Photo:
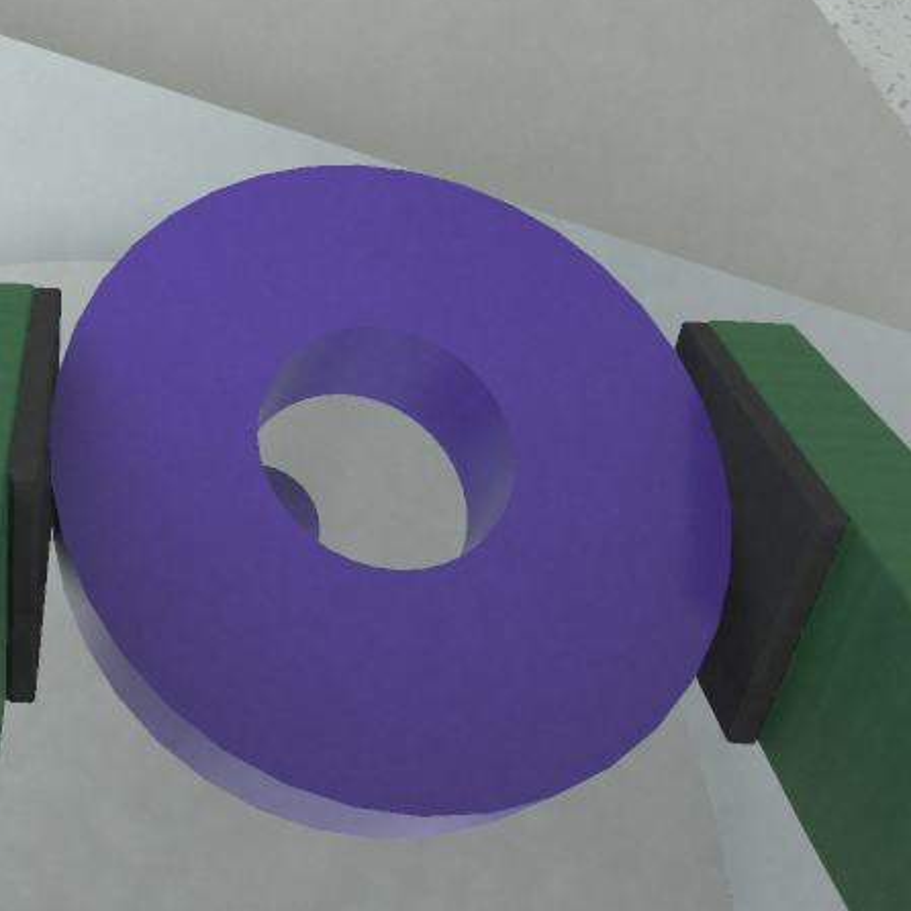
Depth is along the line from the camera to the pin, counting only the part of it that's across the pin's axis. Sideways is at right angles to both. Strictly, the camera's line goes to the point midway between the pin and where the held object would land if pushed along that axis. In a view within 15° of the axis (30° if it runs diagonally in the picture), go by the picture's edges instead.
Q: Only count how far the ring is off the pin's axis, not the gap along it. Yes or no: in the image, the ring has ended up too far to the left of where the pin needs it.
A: No
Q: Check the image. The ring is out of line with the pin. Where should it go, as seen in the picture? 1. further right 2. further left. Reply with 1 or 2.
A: 2
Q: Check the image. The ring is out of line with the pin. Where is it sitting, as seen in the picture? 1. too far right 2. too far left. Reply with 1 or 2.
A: 1
